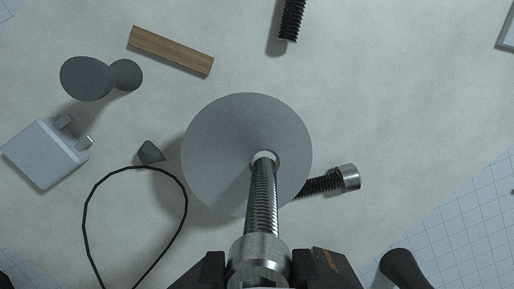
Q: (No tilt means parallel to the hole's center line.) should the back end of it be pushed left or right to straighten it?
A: right

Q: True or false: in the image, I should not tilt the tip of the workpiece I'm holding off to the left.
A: False

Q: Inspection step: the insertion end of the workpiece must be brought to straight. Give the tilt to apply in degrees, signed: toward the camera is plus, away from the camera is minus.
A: -4°

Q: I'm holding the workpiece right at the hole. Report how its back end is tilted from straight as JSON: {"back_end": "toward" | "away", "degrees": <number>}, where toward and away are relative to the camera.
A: {"back_end": "away", "degrees": 4}

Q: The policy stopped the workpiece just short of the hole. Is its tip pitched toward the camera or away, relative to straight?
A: Its tip is pitched toward the camera.
